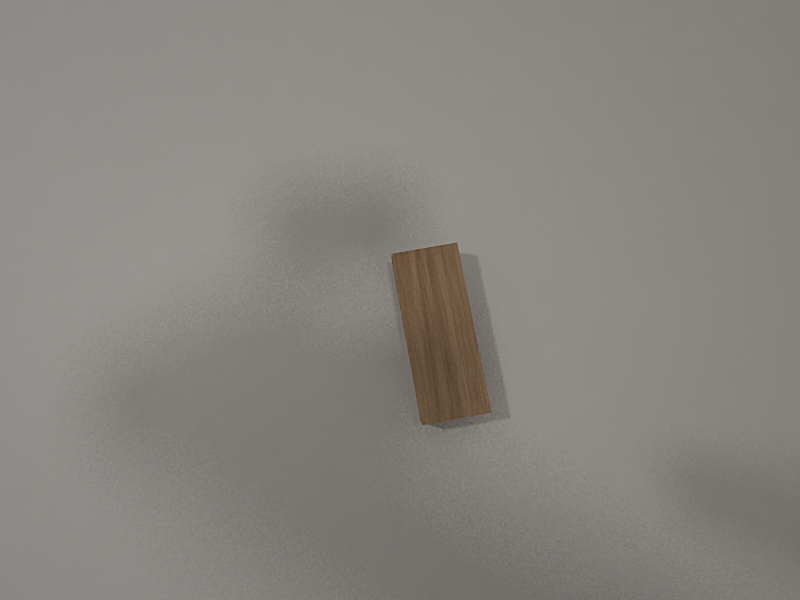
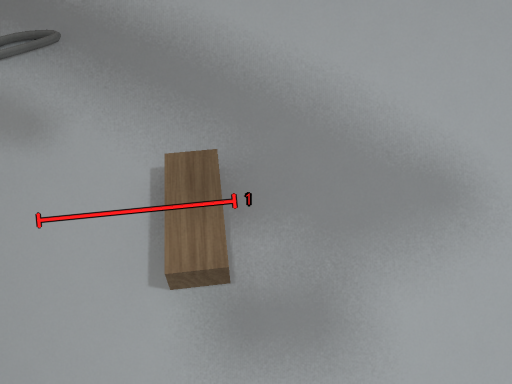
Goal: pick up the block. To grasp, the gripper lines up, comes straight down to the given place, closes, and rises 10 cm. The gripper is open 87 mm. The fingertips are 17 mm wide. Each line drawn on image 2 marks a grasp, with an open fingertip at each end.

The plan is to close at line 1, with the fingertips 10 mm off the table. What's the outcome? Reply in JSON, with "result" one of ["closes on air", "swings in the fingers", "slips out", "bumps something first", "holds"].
{"result": "holds"}
